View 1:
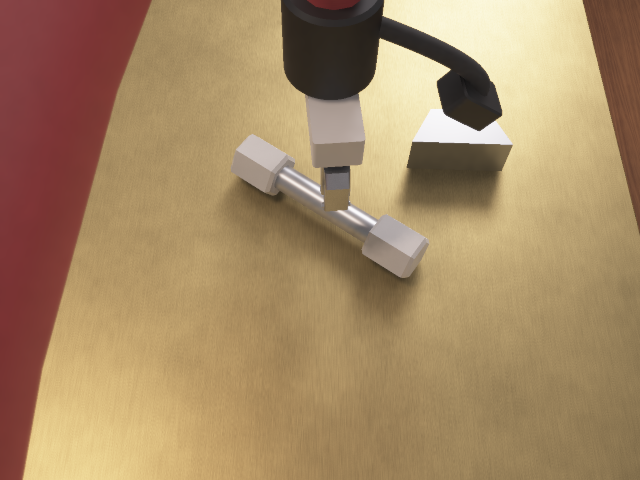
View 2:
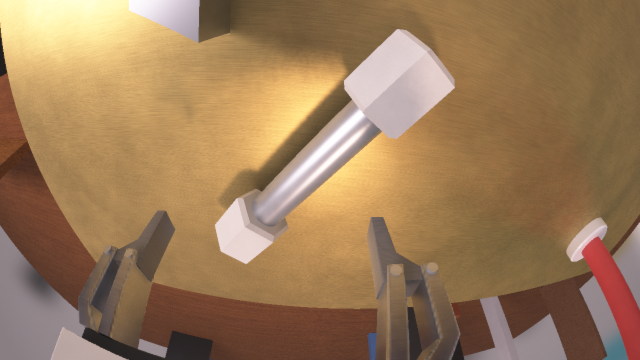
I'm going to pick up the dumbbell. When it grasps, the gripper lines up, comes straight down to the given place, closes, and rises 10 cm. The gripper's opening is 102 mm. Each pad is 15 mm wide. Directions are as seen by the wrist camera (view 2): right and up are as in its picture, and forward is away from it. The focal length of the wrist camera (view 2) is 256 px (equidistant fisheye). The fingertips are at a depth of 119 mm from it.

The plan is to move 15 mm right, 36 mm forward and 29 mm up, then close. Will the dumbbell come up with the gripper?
No.

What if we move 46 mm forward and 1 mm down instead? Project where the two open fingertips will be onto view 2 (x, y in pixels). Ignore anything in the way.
(206, 213) and (355, 216)

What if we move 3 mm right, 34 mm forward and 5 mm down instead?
(202, 221) and (362, 225)
